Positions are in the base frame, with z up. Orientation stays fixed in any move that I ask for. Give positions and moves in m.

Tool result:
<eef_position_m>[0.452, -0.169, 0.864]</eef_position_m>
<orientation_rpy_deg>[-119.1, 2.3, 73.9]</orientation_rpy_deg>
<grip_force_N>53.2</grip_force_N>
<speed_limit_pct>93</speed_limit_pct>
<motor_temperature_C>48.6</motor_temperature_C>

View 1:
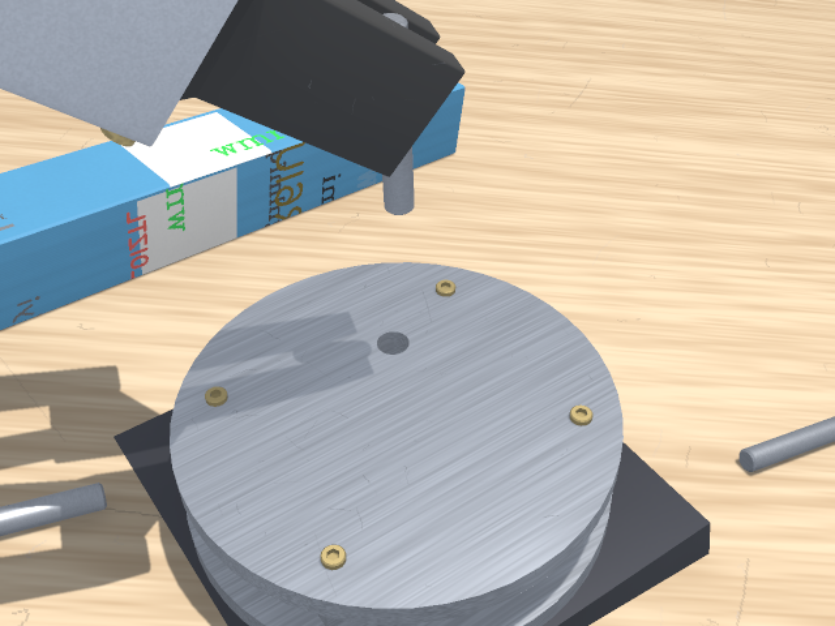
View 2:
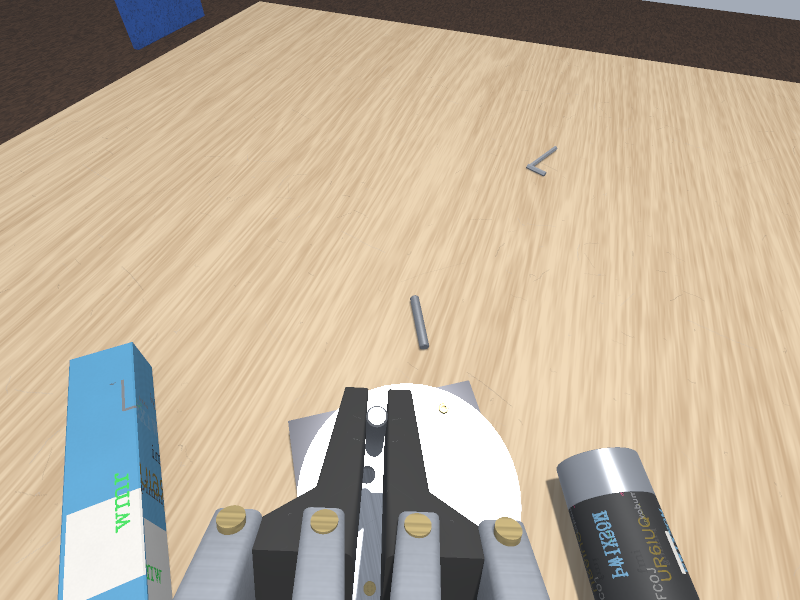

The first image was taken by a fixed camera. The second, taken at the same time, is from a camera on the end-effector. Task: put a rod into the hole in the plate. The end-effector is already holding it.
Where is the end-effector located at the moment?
[0.452, -0.169, 0.864]
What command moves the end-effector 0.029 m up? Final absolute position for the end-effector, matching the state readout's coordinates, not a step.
[0.452, -0.169, 0.893]
